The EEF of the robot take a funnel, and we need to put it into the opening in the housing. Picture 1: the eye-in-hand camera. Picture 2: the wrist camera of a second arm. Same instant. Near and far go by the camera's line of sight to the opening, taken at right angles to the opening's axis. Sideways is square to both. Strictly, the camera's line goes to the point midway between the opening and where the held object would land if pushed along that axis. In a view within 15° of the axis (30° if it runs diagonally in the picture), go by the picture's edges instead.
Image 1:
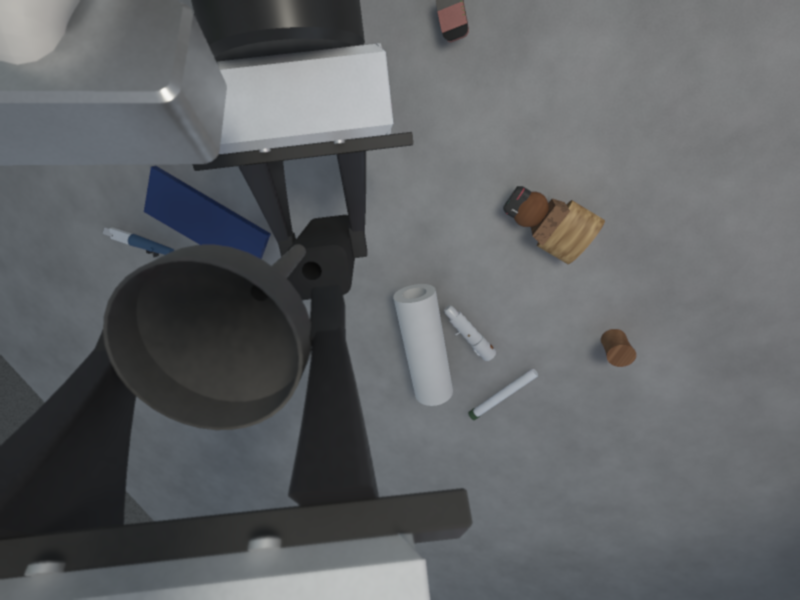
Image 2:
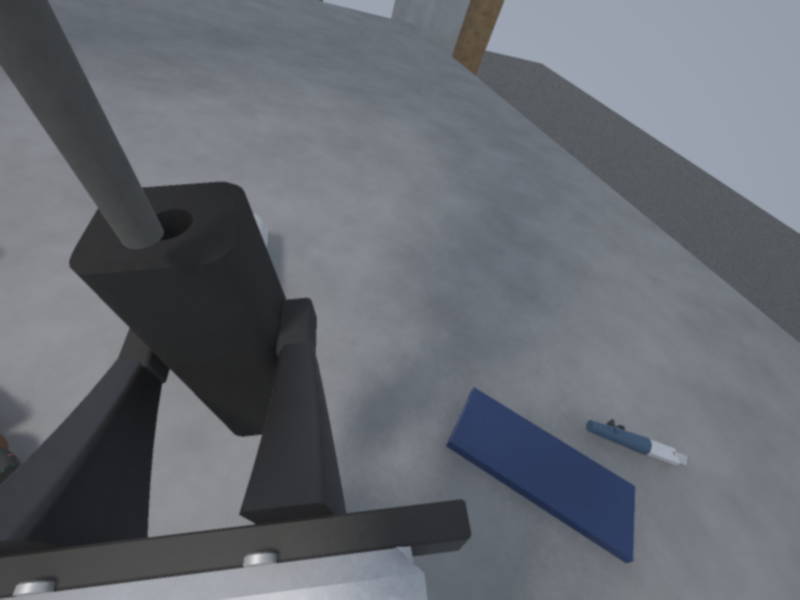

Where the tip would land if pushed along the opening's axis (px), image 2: [164, 267]
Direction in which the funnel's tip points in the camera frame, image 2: [-0.06, 0.63, 0.77]
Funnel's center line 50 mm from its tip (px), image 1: [257, 295]
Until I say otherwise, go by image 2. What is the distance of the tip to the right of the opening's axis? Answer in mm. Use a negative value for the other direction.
-4
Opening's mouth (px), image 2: [168, 224]
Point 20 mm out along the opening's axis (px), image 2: [102, 118]
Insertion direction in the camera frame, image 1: [-0.07, -0.36, 0.93]
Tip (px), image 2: [142, 235]
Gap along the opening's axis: 7 mm
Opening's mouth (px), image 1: [311, 270]
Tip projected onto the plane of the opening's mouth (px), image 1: [301, 247]
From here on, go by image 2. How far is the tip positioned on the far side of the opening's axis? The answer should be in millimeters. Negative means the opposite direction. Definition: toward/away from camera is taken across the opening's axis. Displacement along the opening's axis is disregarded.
-11
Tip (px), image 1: [298, 251]
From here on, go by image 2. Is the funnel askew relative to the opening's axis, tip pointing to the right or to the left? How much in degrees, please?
Left, 4°
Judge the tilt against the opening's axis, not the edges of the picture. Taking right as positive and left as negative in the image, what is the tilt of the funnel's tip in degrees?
-4°
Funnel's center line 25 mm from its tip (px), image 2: [36, 54]
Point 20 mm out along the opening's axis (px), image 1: [304, 286]
